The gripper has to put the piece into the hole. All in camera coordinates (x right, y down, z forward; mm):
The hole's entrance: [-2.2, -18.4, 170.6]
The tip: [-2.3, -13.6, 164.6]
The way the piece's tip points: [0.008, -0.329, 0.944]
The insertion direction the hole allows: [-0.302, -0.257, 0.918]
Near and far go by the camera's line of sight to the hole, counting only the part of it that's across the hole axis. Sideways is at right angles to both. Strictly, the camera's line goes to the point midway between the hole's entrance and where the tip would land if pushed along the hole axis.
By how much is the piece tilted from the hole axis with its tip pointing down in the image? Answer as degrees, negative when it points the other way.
-12.5
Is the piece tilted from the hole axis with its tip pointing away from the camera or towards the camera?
away
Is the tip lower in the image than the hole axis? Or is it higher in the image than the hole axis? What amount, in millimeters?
lower, 4 mm
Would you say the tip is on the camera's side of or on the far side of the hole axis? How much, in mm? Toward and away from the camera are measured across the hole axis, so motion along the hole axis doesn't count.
0 mm
